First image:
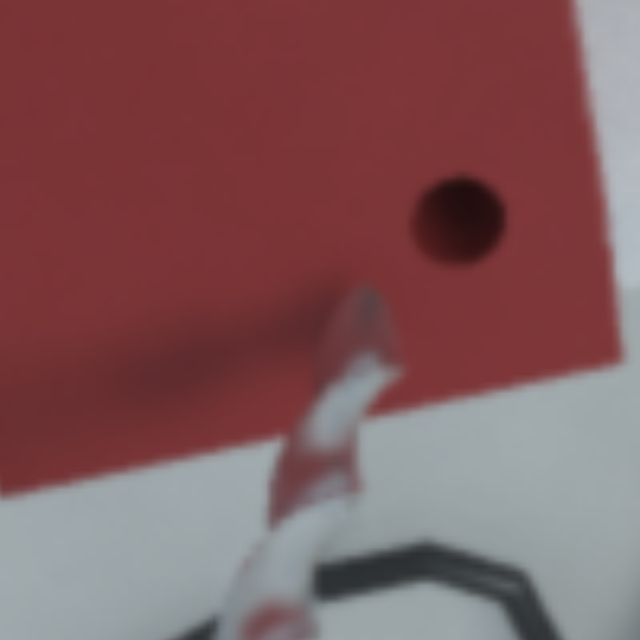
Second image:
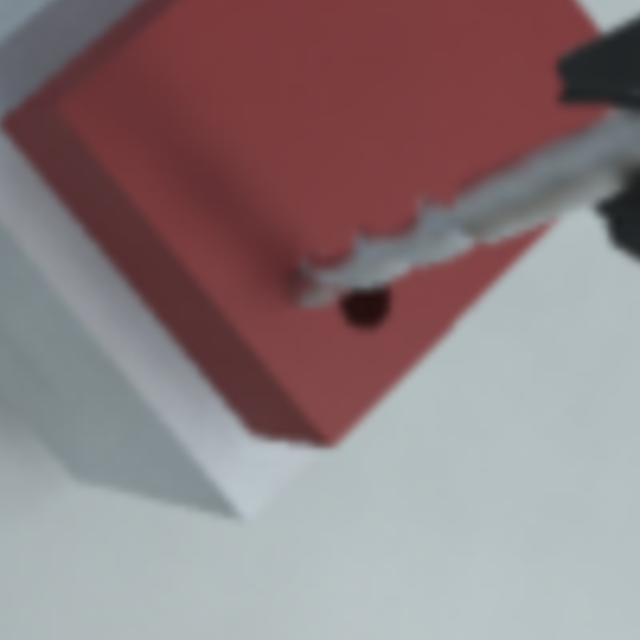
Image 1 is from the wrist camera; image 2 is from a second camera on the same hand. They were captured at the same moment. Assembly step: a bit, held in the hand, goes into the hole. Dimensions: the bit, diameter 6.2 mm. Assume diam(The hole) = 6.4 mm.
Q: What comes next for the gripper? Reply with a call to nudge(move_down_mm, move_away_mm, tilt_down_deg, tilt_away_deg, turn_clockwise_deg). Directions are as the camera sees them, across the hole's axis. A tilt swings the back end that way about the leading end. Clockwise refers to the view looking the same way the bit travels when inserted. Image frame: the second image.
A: nudge(2.0, 8.3, 7, 3, 0)
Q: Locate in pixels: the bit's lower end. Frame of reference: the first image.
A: [374, 322]
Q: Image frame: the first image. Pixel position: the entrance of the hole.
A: [458, 222]
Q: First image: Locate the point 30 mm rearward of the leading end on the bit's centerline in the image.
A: [290, 567]
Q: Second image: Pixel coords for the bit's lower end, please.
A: [301, 283]
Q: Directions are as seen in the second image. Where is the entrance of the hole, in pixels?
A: [365, 300]
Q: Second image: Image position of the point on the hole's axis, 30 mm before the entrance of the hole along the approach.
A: [498, 299]
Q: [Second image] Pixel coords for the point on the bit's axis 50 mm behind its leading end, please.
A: [500, 200]
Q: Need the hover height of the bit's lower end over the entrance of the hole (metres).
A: 0.0015 m
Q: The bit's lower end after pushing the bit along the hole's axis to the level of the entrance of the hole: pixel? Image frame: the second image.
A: [295, 283]
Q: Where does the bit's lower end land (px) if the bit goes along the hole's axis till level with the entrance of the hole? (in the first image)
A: [374, 311]
